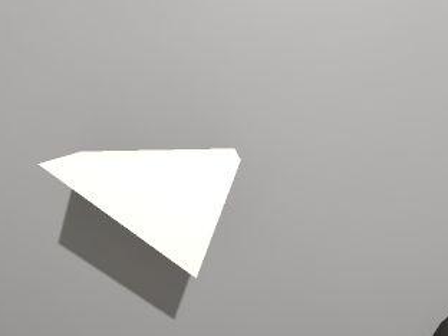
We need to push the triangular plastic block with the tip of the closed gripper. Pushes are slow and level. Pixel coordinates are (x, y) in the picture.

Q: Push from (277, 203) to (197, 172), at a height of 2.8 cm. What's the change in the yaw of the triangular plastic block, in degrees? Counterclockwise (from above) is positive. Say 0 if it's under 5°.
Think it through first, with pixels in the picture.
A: In the picture, it goes mostly left.
The center of mass is at (167, 193). Projected to the push's height, it's at (163, 199).
The push's line passes above the center of mass.
Pushing left, above the center of mass, turns it counterclockwise.
Answer: 27
